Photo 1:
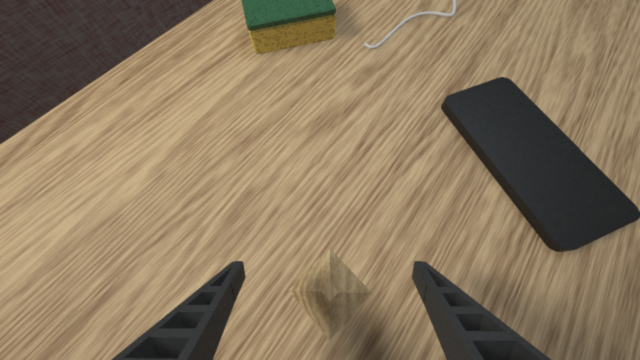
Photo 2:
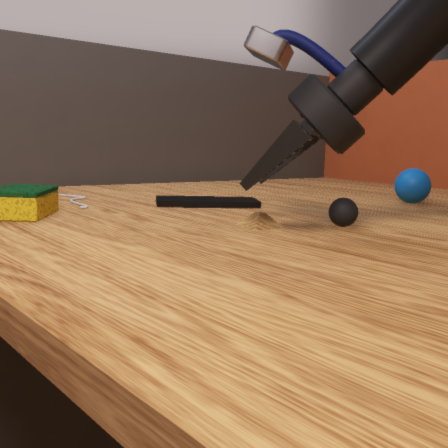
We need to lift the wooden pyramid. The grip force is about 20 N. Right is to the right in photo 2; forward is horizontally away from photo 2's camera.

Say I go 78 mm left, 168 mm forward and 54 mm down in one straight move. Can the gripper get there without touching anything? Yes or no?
No
